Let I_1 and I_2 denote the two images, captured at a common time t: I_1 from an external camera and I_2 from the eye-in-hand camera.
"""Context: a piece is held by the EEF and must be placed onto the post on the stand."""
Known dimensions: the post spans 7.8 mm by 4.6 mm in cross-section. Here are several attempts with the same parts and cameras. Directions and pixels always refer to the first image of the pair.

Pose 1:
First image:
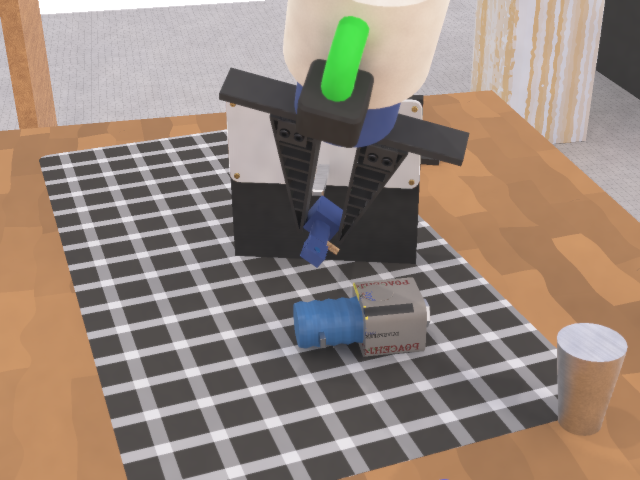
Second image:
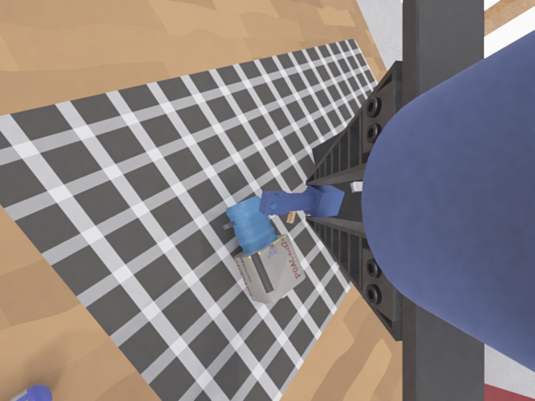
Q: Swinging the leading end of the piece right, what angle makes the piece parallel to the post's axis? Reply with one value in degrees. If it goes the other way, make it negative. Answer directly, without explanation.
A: -2
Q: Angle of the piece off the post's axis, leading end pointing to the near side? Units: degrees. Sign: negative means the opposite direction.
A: 1
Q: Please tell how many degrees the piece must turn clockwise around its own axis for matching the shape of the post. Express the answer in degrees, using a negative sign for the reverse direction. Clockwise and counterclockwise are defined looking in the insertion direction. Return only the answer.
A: -36
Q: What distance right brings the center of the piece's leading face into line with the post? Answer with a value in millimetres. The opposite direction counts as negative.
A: -8.5
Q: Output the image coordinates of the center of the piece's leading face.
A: (326, 211)
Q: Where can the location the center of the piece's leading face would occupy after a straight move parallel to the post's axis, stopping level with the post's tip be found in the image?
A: (330, 193)
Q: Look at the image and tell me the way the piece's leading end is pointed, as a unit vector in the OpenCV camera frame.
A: [0.14, -0.47, 0.87]

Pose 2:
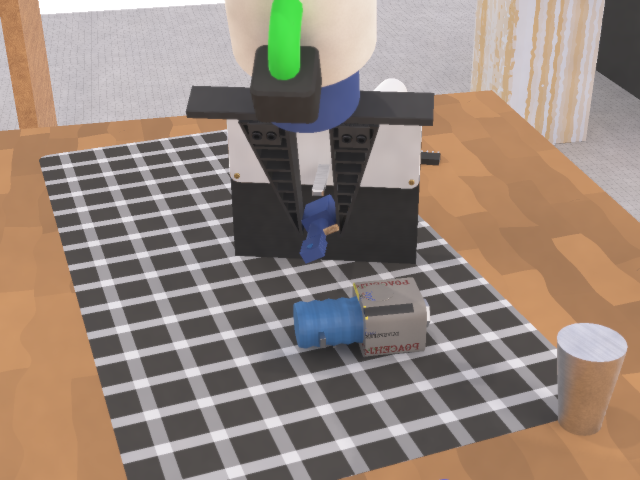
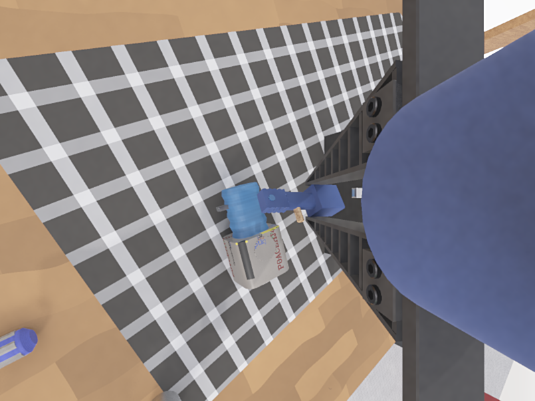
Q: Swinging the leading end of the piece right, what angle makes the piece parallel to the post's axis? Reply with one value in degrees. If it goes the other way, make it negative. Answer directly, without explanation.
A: 0
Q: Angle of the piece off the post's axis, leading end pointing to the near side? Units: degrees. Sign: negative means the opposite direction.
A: 0
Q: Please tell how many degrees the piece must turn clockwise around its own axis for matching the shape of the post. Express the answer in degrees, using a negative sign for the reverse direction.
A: 28
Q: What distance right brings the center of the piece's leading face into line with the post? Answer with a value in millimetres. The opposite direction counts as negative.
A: -6.1
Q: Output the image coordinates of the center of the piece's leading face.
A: (323, 209)
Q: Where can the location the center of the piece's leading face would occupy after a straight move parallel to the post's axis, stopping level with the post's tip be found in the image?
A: (326, 194)
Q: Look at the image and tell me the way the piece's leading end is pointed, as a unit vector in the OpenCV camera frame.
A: [0.11, -0.47, 0.87]

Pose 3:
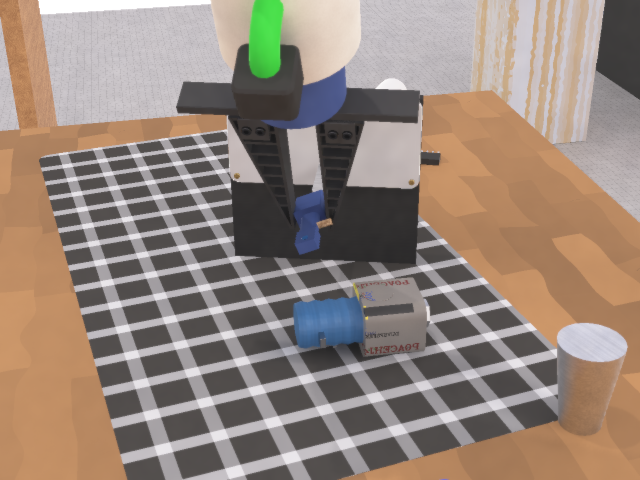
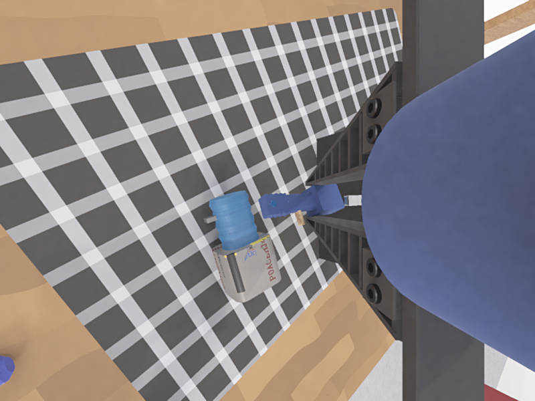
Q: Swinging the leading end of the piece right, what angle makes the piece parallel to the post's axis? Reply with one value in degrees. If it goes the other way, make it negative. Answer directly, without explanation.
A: 3
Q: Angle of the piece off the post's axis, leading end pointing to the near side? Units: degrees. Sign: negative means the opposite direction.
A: -2
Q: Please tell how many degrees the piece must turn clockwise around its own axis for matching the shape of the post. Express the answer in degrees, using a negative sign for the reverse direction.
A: 21
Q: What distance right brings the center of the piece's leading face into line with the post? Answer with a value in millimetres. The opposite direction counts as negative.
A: 1.2
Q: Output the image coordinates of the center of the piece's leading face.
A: (313, 203)
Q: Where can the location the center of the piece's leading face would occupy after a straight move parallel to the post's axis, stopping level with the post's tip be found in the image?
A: (315, 196)
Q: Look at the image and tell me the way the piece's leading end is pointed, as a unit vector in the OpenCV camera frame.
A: [0.06, -0.46, 0.89]
